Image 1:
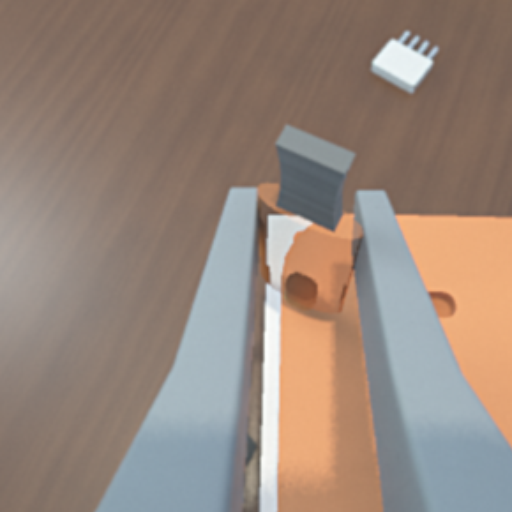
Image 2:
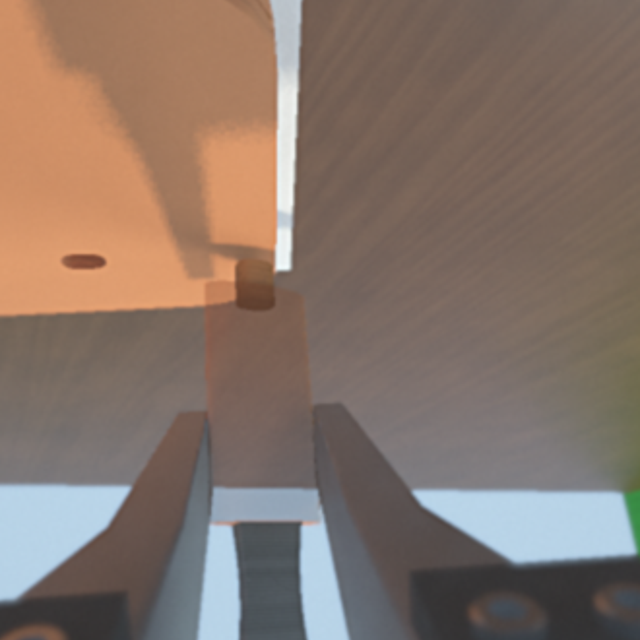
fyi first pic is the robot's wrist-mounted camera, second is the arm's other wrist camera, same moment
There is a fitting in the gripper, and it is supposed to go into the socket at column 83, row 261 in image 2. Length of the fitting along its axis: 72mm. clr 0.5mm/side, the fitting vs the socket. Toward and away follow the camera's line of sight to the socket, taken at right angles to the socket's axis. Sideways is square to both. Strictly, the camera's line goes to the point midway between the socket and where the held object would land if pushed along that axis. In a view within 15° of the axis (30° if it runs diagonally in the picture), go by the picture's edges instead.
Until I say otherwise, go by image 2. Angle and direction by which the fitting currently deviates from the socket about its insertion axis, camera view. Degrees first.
25° clockwise
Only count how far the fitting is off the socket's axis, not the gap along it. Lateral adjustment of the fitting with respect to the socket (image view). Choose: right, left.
Left
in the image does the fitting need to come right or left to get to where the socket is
left
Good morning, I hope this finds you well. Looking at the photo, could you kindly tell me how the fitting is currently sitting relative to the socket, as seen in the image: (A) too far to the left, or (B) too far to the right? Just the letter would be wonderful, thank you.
B
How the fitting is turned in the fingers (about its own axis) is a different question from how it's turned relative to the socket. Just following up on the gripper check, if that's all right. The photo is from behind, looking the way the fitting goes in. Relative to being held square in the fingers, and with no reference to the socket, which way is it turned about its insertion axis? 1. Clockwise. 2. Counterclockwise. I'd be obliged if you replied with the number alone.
1
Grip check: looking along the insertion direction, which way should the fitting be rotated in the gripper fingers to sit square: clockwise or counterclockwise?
Counterclockwise
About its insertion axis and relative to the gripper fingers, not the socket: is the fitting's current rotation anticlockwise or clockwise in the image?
clockwise
